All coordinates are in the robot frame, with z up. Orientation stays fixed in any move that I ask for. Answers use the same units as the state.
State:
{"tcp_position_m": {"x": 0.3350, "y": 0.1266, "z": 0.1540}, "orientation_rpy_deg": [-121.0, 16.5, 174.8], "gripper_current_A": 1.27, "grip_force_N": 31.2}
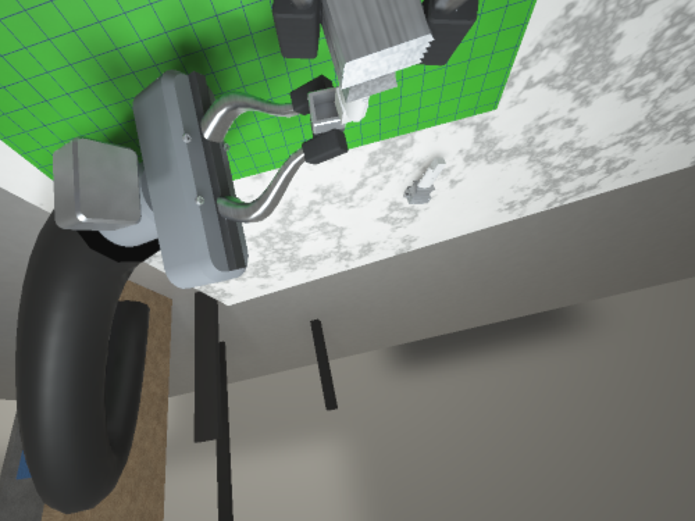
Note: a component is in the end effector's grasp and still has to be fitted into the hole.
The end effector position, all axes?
{"x": 0.3350, "y": 0.1266, "z": 0.1540}
